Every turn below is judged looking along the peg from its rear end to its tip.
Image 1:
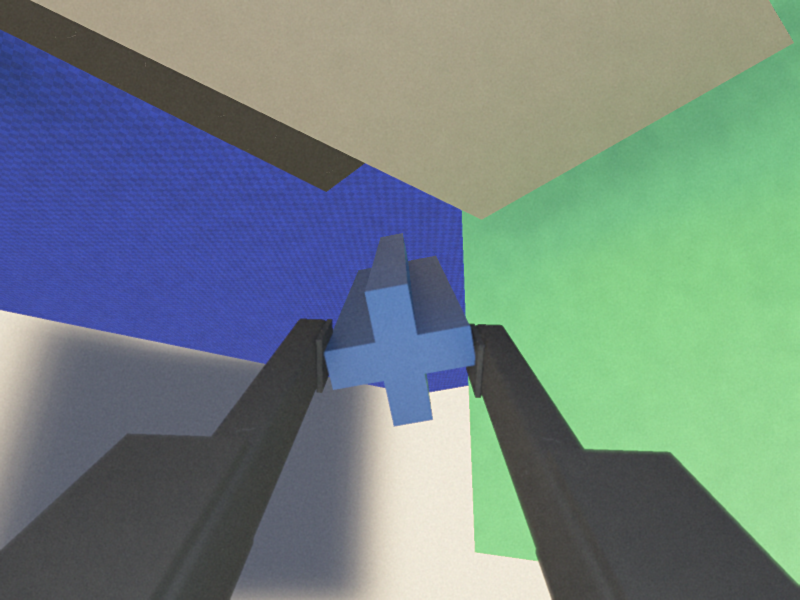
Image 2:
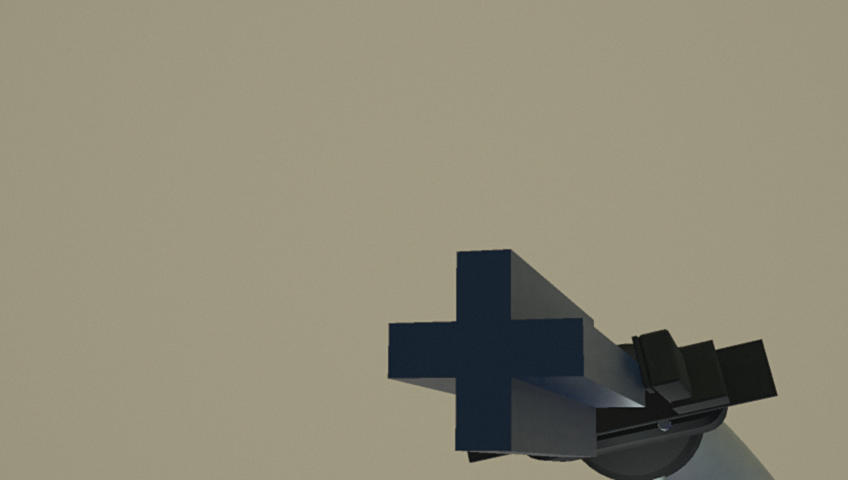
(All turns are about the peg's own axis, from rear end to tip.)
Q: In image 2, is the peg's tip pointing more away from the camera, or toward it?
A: Toward

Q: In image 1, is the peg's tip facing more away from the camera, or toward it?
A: Away

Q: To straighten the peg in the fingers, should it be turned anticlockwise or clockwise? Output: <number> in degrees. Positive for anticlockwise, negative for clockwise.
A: -12.4
